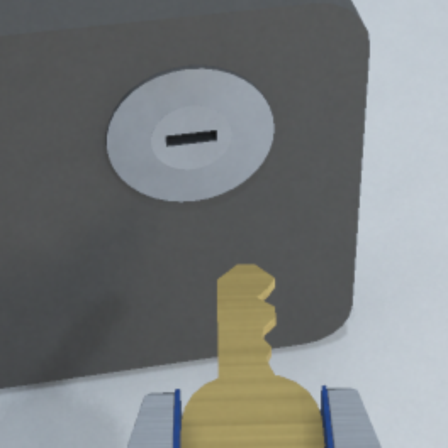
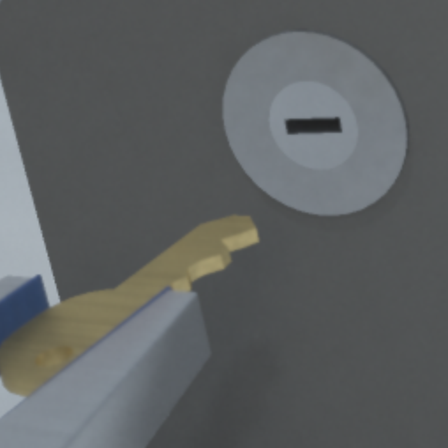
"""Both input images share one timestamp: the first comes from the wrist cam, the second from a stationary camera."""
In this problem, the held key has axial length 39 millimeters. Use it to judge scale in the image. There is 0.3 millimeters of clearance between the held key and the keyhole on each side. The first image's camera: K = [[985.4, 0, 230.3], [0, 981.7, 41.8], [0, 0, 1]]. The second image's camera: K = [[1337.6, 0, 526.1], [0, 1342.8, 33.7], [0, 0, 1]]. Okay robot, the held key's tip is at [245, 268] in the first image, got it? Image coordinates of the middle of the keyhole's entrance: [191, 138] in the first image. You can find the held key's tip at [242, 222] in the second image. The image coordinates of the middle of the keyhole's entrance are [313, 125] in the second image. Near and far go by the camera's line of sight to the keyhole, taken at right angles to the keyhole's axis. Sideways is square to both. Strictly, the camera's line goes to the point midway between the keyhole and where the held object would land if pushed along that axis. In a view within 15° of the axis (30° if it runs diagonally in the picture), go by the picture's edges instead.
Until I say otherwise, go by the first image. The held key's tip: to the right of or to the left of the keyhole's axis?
right
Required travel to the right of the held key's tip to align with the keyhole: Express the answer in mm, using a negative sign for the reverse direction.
-4
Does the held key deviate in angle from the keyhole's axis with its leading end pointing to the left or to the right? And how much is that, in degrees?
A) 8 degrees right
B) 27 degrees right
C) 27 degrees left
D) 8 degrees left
A
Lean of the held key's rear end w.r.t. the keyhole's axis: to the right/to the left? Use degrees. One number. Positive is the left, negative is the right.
+8
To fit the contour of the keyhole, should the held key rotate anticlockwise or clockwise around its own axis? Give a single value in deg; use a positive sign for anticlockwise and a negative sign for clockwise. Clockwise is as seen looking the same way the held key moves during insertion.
0
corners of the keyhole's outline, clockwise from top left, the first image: [165, 135], [216, 129], [217, 140], [166, 146]
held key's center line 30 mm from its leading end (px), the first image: [252, 441]
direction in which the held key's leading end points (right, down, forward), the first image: [-0.01, -0.55, 0.84]
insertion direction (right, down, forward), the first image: [-0.16, -0.54, 0.83]
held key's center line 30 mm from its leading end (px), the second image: [90, 342]
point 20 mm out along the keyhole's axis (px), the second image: [257, 180]
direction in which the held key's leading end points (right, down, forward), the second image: [0.39, -0.32, 0.86]
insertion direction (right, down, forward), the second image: [0.25, -0.32, 0.91]
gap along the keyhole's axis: 33 mm
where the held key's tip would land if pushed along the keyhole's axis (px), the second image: [338, 125]
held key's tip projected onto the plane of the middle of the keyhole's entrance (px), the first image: [214, 135]
